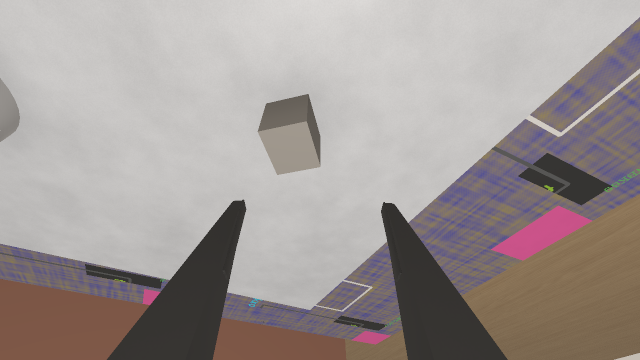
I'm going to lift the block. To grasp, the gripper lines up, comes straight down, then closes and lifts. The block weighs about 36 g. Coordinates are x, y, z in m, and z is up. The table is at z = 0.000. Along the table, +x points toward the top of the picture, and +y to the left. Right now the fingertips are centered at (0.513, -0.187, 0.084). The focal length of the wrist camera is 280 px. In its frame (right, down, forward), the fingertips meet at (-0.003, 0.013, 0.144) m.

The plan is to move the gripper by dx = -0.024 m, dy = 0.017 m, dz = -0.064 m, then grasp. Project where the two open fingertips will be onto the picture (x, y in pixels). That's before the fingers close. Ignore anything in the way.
(244, 162) and (339, 164)

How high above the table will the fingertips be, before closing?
0.020 m

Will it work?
No.
